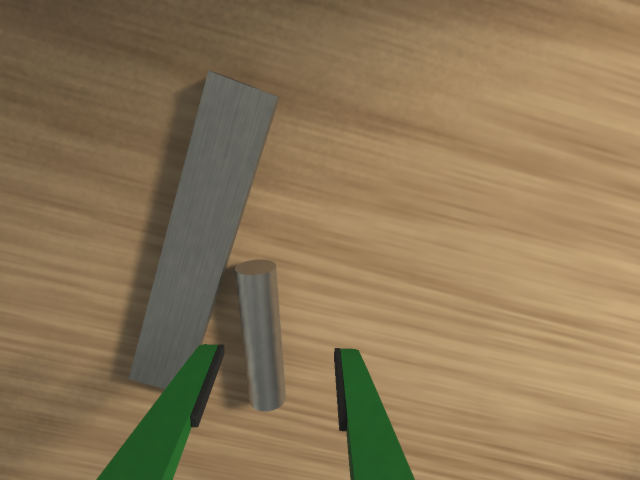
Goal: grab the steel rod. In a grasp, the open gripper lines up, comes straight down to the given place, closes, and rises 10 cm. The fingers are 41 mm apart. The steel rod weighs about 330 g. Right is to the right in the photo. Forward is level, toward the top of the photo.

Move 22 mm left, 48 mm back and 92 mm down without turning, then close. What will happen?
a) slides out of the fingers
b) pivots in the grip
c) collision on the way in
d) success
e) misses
d
